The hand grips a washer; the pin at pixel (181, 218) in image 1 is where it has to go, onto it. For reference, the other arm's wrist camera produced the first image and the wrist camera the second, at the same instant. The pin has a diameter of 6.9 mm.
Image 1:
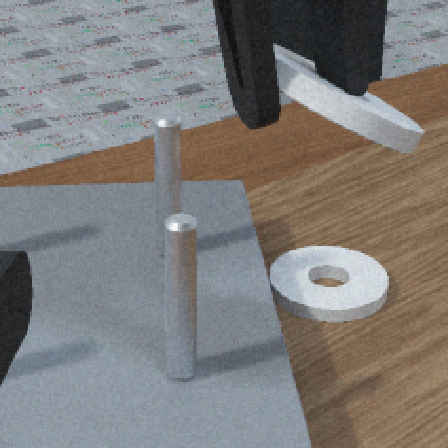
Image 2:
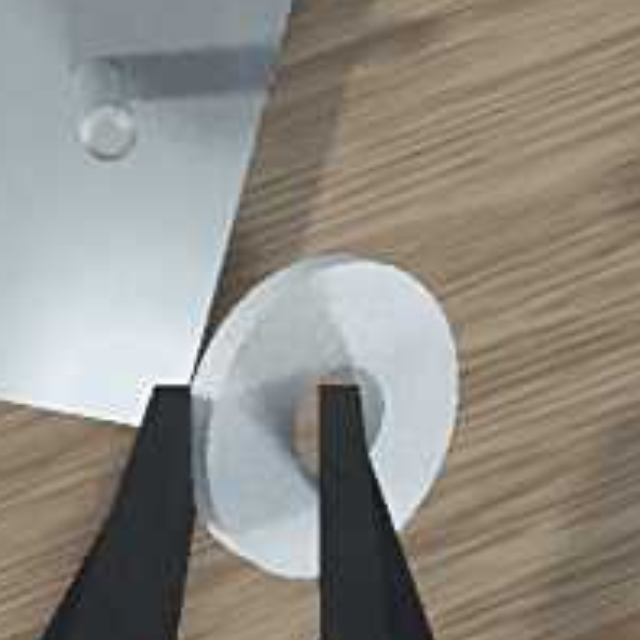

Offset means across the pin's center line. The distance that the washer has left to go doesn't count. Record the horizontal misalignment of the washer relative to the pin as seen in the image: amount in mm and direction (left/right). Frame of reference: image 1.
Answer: 28 mm right
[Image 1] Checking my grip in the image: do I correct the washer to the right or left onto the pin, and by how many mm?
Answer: Left, 28 mm
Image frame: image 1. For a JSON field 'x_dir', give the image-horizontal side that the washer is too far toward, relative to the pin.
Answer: right
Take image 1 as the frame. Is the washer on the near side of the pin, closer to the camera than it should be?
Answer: Yes
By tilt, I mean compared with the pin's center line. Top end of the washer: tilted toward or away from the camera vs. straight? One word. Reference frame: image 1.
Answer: away
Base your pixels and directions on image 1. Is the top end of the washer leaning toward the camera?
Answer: No
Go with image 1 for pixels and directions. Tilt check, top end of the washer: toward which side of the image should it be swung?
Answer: Left
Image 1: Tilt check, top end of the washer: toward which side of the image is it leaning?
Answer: Right
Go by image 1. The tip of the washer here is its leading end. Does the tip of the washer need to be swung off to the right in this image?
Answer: Yes.
